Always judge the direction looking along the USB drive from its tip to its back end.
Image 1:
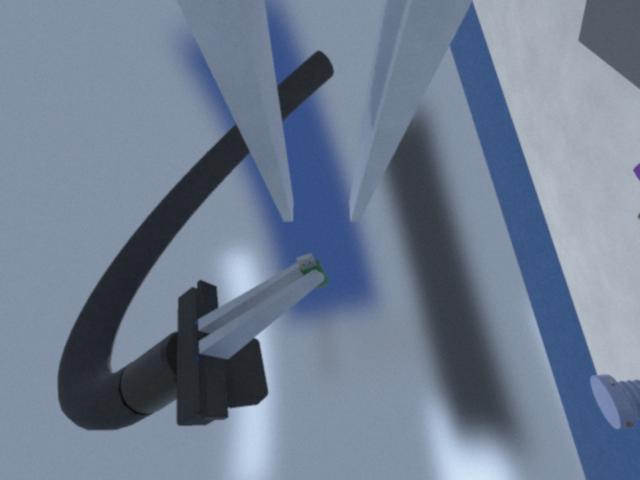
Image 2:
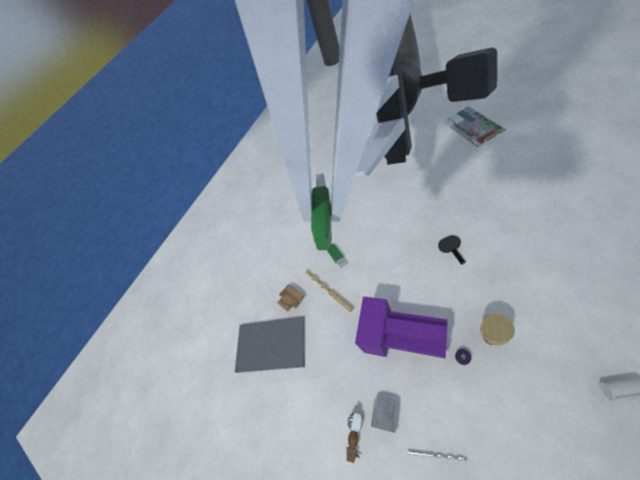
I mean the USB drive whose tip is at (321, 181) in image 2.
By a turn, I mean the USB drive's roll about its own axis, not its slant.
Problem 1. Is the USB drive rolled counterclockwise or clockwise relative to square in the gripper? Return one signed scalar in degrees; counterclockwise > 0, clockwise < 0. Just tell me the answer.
-7
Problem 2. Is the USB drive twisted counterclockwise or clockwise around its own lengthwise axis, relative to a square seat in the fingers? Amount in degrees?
clockwise, 7 degrees
